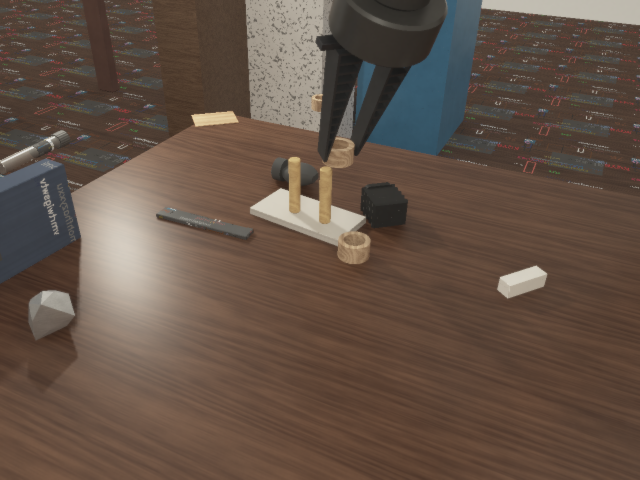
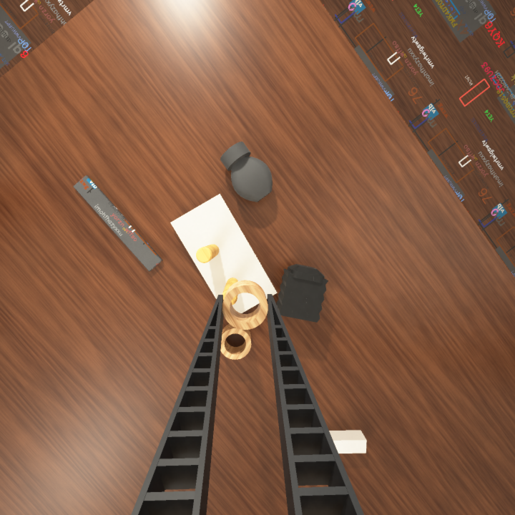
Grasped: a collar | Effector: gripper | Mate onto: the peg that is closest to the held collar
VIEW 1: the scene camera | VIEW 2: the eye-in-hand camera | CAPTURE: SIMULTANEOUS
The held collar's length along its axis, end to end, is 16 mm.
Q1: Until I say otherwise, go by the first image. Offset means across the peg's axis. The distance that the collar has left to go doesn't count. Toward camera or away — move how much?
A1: 5.0 mm toward the camera.
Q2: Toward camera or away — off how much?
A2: 5.0 mm away from the camera.
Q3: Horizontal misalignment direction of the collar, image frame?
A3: right
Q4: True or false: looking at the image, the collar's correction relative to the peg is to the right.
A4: False
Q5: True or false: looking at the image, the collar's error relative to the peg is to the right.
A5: True
